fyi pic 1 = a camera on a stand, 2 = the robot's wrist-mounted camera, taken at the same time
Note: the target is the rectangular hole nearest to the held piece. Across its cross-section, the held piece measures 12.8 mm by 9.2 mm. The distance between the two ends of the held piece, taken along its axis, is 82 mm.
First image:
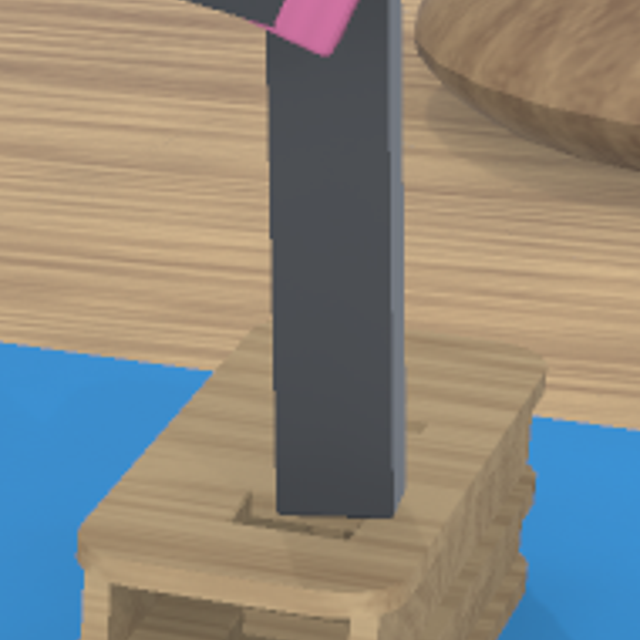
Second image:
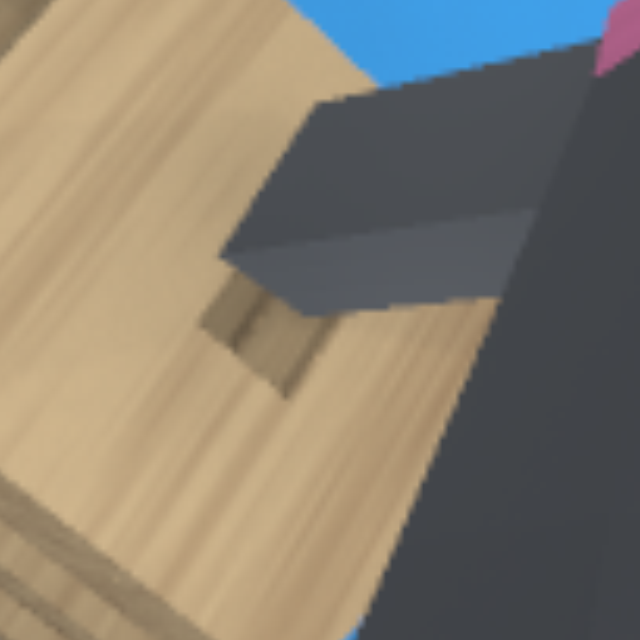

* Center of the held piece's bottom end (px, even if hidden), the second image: [307, 208]
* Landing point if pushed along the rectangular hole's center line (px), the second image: [302, 210]
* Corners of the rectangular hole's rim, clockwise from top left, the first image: [252, 491], [369, 508], [347, 539], [228, 521]
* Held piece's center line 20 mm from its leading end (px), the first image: [338, 331]
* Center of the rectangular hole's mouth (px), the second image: [300, 279]
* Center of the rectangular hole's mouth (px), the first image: [299, 514]
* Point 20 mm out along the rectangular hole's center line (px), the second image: [451, 239]
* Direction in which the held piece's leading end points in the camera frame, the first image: [0.08, 0.92, 0.39]
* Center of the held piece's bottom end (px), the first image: [341, 504]

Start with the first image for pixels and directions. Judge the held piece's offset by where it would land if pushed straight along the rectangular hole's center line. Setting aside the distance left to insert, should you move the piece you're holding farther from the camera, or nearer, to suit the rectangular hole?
Nearer

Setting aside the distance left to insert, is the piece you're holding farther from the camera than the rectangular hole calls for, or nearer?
Farther
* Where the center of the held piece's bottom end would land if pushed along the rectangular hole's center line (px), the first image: [341, 510]

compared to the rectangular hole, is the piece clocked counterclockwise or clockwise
counterclockwise

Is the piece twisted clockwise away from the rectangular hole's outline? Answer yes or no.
No
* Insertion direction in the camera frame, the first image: [0.00, 0.91, 0.41]
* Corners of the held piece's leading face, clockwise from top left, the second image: [313, 112], [385, 167], [301, 308], [222, 253]

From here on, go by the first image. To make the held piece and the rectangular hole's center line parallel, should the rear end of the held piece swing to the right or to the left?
Right

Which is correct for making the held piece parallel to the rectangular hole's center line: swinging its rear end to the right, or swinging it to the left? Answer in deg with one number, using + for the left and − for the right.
-4.9

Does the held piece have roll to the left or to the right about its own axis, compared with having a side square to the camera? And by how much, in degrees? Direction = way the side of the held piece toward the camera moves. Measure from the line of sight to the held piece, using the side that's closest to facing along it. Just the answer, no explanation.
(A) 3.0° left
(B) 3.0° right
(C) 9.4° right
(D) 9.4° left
D

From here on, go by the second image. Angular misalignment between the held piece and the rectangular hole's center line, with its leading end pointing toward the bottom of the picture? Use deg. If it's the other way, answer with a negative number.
-3.5
